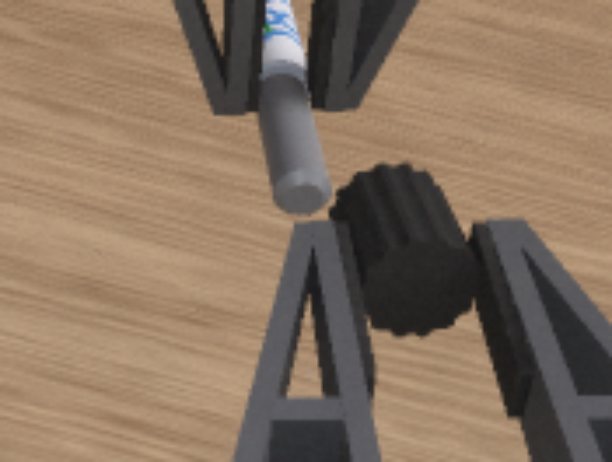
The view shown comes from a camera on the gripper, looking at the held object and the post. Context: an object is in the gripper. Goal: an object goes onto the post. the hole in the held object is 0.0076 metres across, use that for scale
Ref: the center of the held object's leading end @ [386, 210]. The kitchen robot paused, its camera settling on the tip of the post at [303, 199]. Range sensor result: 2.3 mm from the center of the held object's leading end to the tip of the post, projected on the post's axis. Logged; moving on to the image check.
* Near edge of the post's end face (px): [299, 184]
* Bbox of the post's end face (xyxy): [284, 184, 323, 214]
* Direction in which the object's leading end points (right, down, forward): [-0.09, -0.48, 0.87]
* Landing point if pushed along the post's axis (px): [382, 198]

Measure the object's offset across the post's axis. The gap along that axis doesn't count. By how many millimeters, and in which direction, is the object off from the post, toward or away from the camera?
2.8 mm away from the camera

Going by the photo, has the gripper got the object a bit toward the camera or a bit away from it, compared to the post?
A bit away from the camera, 2.8 mm.

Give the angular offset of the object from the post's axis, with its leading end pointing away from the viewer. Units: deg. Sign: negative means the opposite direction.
+2.0

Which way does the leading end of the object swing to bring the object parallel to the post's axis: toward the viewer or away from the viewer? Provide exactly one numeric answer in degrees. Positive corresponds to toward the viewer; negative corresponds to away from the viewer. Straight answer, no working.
+2.0

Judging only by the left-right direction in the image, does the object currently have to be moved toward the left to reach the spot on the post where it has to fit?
Yes

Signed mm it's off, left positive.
-9.2 mm

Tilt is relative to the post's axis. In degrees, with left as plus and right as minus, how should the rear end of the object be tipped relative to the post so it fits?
+3.5°
